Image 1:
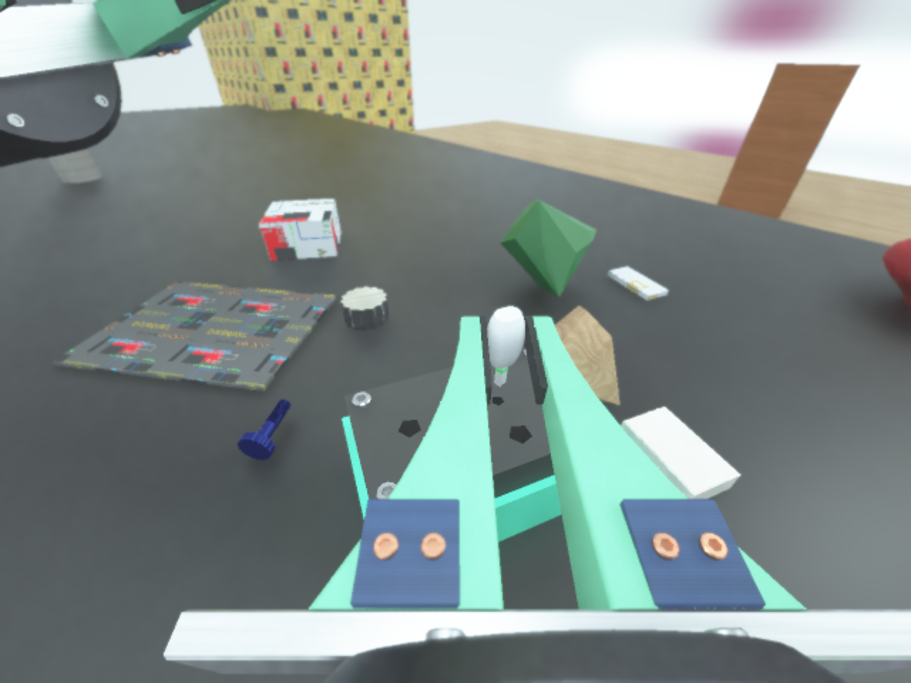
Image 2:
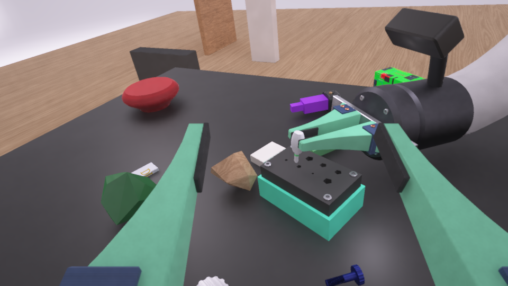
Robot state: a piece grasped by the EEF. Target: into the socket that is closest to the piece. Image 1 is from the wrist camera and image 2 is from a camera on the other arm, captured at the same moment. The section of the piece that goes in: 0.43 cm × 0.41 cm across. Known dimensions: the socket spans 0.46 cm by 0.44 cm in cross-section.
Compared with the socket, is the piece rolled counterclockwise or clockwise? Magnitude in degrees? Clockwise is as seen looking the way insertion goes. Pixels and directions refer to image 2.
Hard to tell from this view: probably between 12 deg clockwise and 26 deg counterclockwise. A closer look or another angle would help.
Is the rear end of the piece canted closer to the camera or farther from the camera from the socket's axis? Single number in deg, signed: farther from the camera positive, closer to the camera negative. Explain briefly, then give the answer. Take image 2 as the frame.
Bottom at [296, 162]
30 mm back along its center line: [298, 135]
If it were straight, that would be at [295, 136]
The difference has a component of 0.8 px farther from the camera
At about 0.59 px/mm, that's 0.8 / 0.59 = 1.4 mm
Its rear end leans asin(1.4 / 30) = 3° that way, so its bottom points closer to the camera
Answer: +3
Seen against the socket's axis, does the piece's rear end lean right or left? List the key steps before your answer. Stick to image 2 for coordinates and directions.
Bottom at [296, 162]
30 mm back along its center line: [298, 135]
If it were straight, that would be at [295, 136]
The difference has a component of 3.3 px right
At about 1.11 px/mm, that's 3.3 / 1.11 = 3.0 mm
Its rear end leans asin(3.0 / 30) = 6° that way, so its bottom points left
Answer: Right
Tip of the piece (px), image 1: [499, 384]
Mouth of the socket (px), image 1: [497, 400]
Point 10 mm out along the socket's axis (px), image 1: [499, 380]
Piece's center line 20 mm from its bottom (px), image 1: [504, 344]
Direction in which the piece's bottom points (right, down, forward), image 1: [0.00, 0.72, 0.69]
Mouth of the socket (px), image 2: [298, 166]
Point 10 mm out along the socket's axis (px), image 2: [298, 158]
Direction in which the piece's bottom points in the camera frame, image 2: [0.01, 0.85, 0.52]
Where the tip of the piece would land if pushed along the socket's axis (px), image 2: [296, 167]
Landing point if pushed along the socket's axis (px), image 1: [498, 395]
